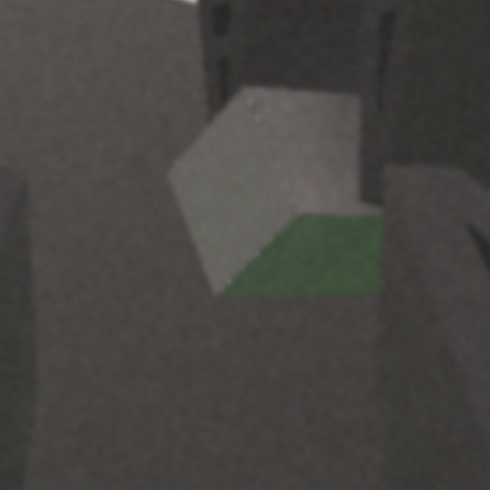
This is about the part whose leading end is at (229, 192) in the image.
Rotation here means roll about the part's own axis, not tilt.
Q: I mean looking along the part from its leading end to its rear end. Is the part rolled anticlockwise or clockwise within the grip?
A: Anticlockwise
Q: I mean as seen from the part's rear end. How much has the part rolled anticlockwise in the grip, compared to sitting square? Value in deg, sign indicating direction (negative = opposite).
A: -29
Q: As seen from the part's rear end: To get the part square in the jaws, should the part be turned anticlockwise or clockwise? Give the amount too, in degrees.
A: Anticlockwise, 29 deg
